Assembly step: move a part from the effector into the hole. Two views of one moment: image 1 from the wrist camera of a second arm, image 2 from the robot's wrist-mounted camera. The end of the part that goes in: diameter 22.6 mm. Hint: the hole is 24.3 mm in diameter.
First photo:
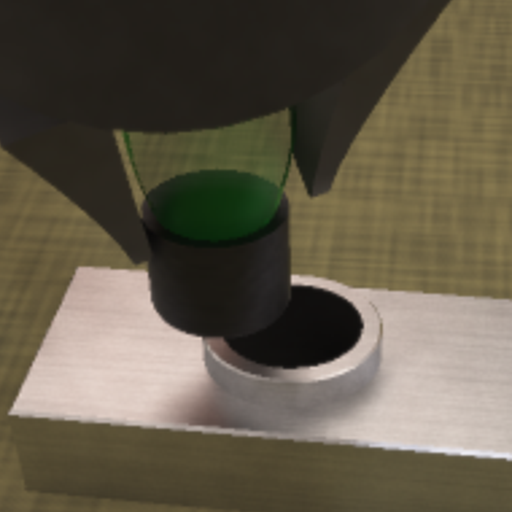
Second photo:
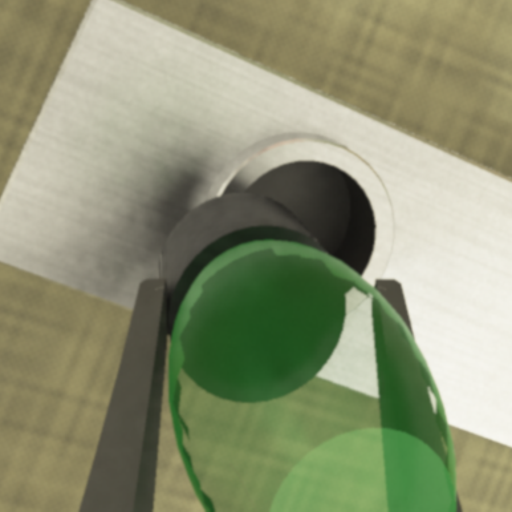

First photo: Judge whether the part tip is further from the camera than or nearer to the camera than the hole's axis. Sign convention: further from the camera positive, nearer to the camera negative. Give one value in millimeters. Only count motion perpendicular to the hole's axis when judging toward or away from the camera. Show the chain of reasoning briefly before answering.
The first photo: tip at [221, 298], hole at [292, 325]
The second photo: tip at [236, 267], hole at [303, 236]
Let g be the gap along the axis, d the offset away from the first photo's camera, and s the offset to the right in the first photo
s ≈ -11.5 mm
In the first photo it looks 4.3 mm out along the axis: 0.82 g + 0.57 d + 0.02 s = 4.3
In the second photo it looks -2.9 mm out along the axis: 0.4 g - 0.56 d + 0.73 s = -2.9
Solving: g = 8.2 mm, d = -3.9 mm
Answer: -3.9
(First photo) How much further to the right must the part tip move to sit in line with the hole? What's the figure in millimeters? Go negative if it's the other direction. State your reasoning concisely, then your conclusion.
Tip at [221, 298], hole at [292, 325]
Gap along the axis ≈ 8.2 mm
Pushed straight in, it lands at [224, 341]
Its miss has a component of 68.1 px to the left
Scale that way ≈ 5.93 px/mm
Offset = 68.1 / 5.93 = 11.5 mm
Answer: 11.5
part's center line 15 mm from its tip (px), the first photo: [215, 214]
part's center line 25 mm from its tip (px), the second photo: [275, 347]
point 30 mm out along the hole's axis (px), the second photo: [367, 314]
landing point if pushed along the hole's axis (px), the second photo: [226, 249]
